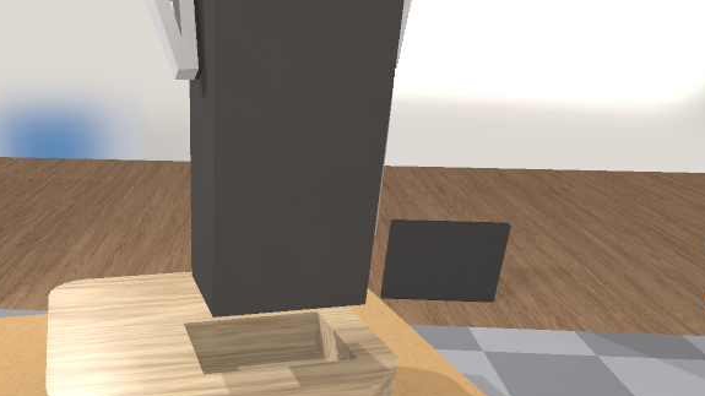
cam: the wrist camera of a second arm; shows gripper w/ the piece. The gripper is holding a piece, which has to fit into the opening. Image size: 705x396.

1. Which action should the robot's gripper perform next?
Shift the piece 1.4 mm left. Then slide it straight in.
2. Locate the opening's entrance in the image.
(266, 340)
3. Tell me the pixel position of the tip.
(274, 289)
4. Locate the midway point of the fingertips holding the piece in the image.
(287, 73)
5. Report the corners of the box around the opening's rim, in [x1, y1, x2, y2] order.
[183, 311, 358, 374]
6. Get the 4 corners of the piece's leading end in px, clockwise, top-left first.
(191, 275), (325, 265), (365, 304), (212, 317)
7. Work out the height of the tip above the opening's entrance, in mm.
15.1 mm
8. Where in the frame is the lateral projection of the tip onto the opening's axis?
(268, 289)
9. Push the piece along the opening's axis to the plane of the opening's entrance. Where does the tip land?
(271, 339)
